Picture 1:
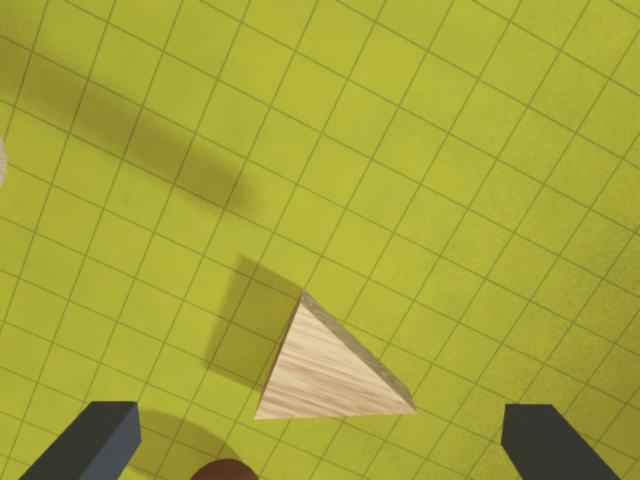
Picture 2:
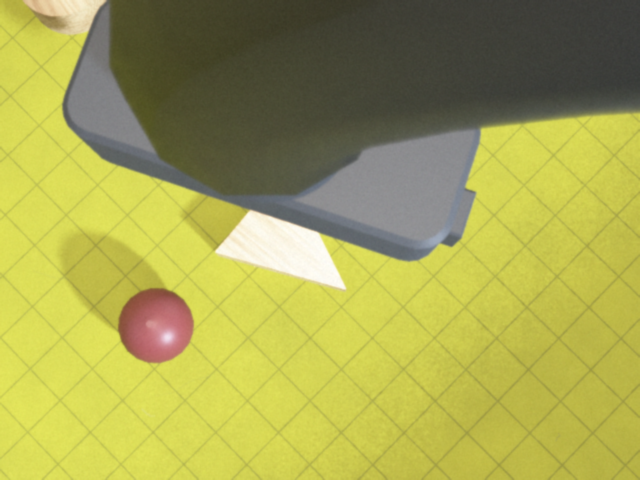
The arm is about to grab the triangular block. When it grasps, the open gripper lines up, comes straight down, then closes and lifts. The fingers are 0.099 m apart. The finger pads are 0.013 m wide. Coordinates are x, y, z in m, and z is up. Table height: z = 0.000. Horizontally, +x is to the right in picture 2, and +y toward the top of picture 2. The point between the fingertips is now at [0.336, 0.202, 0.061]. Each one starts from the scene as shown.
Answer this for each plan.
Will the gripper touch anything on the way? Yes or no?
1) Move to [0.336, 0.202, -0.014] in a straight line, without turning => Yes
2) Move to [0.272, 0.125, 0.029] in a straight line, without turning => No
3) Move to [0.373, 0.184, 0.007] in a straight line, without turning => Yes
